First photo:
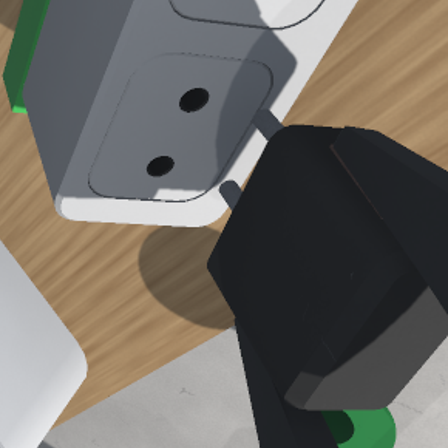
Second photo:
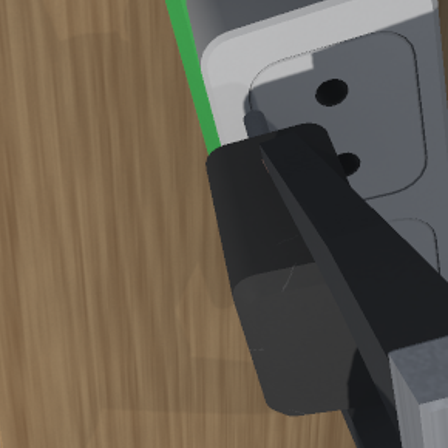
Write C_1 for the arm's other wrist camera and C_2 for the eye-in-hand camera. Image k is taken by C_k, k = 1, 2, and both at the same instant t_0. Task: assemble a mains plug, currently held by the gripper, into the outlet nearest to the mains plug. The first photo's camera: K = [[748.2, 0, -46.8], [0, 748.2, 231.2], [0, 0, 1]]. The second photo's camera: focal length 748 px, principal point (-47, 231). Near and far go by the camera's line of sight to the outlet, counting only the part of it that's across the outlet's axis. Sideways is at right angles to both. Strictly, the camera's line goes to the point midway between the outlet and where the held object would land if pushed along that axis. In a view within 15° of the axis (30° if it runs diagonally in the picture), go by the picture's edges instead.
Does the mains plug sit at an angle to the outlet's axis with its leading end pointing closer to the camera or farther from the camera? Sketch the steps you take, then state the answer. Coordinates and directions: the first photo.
Leading end at (243, 152)
50 mm back along its center line: (364, 310)
If it were straight, that would be at (347, 331)
The difference has a component of 11.4 px closer to the camera
At about 2.73 px/mm, that's 11.4 / 2.73 = 4.2 mm
Its rear end leans asin(4.2 / 50) = 5° that way, so its leading end points farther from the camera
=> farther

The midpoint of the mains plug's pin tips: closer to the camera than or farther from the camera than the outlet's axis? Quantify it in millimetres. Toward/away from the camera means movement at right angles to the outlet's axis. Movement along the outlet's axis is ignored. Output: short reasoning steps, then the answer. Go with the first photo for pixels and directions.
The first photo: leading end at (243, 152), outlet at (176, 134)
The second photo: leading end at (261, 150), outlet at (338, 129)
Let g be the gap along the axis, d the offset away from the first photo's camera, and s the offset to the right in the first photo
s ≈ 10.7 mm
In the first photo it looks 10.3 mm out along the axis: 0.71 g + 0.7 d - 0.03 s = 10.3
In the second photo it looks -2.9 mm out along the axis: 0.52 g - 0.72 d + 0.45 s = -2.9
Solving: g = 2.6 mm, d = 12.6 mm
=> 12.6 mm farther

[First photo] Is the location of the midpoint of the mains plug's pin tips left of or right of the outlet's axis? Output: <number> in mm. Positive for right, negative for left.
10.7

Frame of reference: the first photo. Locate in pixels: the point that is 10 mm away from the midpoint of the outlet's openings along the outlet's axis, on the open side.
(191, 164)

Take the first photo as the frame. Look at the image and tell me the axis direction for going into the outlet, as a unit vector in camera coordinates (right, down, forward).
[-0.11, -0.72, 0.68]

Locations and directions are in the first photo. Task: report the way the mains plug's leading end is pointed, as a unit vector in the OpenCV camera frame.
[-0.14, -0.64, 0.76]

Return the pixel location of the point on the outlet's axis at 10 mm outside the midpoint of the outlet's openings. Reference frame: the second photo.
(349, 152)

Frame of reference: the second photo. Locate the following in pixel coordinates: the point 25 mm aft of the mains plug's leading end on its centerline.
(283, 222)

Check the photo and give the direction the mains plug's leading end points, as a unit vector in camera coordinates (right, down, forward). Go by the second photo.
[0.12, -0.67, 0.74]

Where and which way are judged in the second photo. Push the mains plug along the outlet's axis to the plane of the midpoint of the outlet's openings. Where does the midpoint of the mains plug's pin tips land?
(259, 144)

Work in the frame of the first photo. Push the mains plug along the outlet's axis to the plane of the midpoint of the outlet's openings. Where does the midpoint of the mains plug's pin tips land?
(238, 145)
